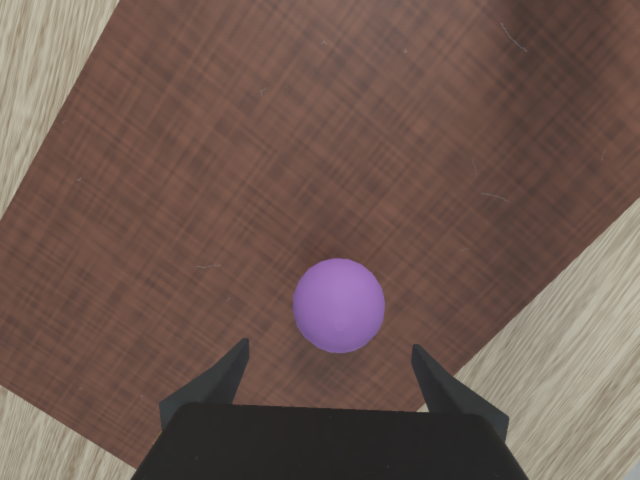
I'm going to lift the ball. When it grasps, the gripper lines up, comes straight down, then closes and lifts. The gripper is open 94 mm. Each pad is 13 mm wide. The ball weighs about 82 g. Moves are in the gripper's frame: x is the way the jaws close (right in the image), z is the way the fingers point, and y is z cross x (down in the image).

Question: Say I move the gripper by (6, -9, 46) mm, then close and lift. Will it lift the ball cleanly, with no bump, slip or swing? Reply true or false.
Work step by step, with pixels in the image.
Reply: Open fingertips: (274, 300) and (403, 304)
Their height above the table: 25 mm
Way in: clear.
The fingers overlap it by 39 mm from their tips.
Width at the pads: 63 mm
Once gripped, the pads press on it head-on.
Weight: about 82 g
Center of mass: (338, 304), 2 mm horizontally from the middle of where it's gripped
The pads can hold that.
Answer: true

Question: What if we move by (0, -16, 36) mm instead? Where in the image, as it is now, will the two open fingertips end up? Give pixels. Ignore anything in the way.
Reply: (262, 297) and (399, 301)

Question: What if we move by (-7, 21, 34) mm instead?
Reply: (253, 346) and (385, 350)

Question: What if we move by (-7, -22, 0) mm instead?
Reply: (235, 313) and (402, 318)

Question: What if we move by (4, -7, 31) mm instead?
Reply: (267, 313) and (406, 317)

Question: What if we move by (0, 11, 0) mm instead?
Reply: (249, 364) and (410, 370)

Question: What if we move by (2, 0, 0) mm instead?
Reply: (252, 348) and (415, 353)

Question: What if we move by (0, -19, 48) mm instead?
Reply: (266, 287) and (396, 291)

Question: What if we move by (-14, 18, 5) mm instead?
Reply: (230, 368) and (384, 374)
